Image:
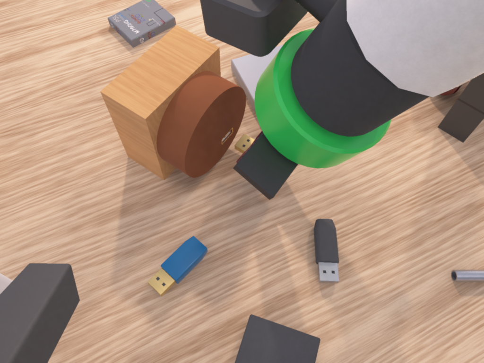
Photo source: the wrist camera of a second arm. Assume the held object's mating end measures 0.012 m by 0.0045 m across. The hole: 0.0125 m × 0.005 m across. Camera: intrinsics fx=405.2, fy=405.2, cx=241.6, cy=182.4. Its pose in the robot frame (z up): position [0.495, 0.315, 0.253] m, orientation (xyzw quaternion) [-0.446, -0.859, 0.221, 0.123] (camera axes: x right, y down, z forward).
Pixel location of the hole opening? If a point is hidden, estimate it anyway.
[227, 136]
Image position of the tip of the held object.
[239, 141]
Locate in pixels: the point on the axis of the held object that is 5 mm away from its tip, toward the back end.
[245, 144]
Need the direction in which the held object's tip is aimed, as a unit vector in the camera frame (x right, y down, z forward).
[-0.82, -0.50, 0.26]
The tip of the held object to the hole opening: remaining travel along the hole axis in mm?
9.3 mm
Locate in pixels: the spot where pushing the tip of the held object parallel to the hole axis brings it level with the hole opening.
[228, 134]
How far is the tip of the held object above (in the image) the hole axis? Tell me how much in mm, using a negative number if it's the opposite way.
1.2
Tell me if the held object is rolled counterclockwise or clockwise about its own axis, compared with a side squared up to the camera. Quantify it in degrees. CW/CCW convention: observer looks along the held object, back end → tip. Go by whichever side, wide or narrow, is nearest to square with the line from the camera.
Clockwise, 29 degrees
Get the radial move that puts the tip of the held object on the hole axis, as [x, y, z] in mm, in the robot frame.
[1.4, 0.0, 0.0]
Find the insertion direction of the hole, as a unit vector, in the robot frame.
[0.00, -1.00, 0.00]
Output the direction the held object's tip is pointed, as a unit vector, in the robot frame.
[0.01, -1.00, 0.01]
